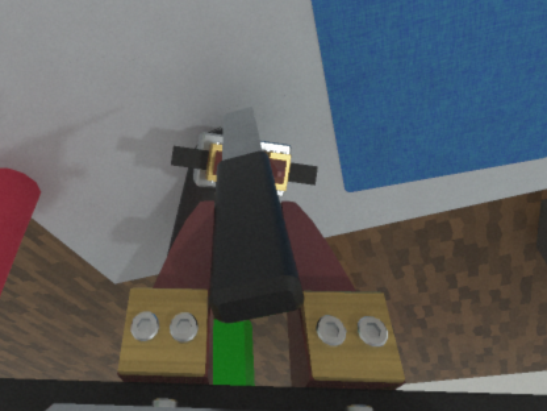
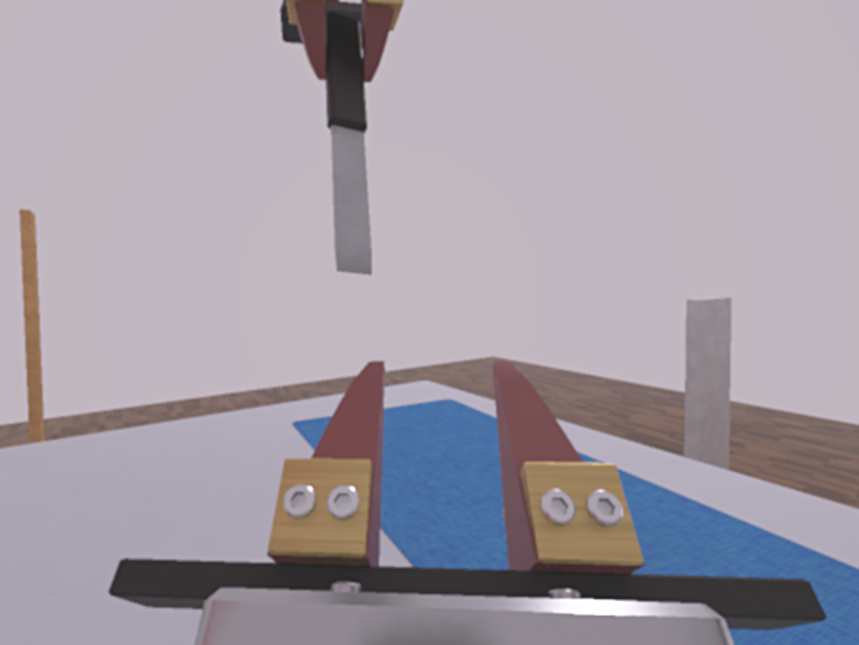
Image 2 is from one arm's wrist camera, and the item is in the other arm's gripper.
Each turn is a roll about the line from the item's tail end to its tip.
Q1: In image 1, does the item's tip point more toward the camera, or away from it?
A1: away
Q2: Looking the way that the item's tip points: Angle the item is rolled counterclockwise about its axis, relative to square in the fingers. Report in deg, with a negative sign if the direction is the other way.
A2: 15.6
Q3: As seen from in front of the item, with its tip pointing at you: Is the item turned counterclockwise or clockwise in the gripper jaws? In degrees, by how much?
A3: clockwise, 15.6 degrees
